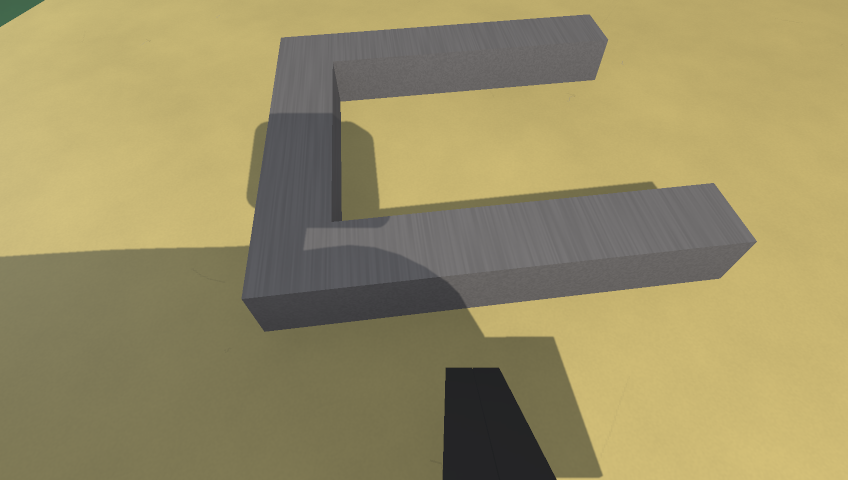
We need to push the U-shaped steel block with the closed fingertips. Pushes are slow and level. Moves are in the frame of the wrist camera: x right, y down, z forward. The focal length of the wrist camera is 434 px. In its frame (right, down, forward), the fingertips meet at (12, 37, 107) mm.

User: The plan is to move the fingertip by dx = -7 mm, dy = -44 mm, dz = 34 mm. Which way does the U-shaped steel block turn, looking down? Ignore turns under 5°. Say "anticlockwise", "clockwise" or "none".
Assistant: none

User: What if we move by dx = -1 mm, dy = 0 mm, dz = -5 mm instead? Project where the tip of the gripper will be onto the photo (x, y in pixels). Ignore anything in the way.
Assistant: (467, 396)
